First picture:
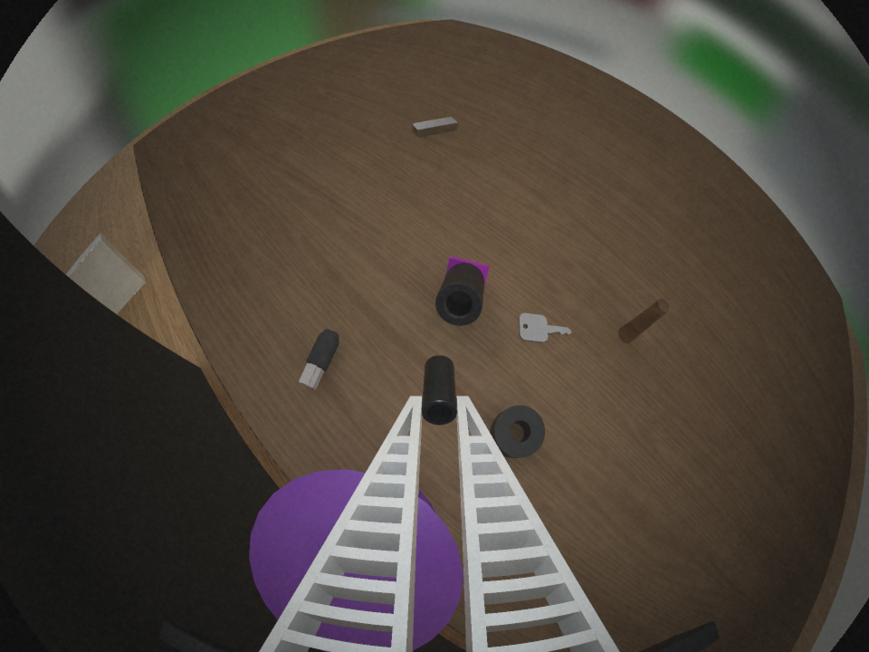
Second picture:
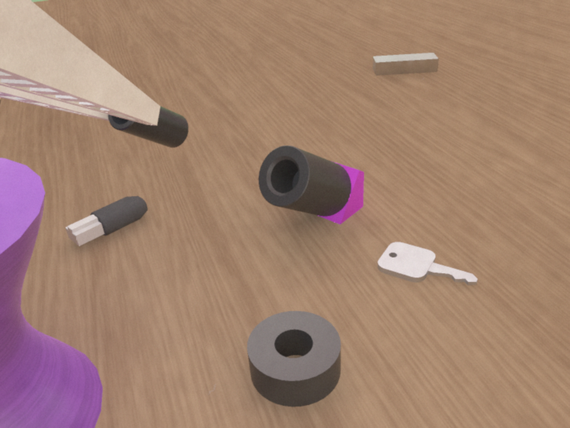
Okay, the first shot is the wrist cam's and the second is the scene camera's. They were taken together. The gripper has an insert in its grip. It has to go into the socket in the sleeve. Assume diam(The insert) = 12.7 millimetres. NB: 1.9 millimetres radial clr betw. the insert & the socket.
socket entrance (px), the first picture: [458, 305]
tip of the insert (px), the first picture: [439, 367]
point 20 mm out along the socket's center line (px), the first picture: [454, 320]
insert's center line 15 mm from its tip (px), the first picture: [439, 390]
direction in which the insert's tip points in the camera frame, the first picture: [0.00, -0.50, 0.87]
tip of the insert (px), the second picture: [174, 130]
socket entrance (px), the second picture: [282, 175]
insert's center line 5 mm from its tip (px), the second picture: [165, 127]
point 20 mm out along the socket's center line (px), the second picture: [257, 168]
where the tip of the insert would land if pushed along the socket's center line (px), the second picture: [283, 166]
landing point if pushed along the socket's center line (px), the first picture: [458, 299]
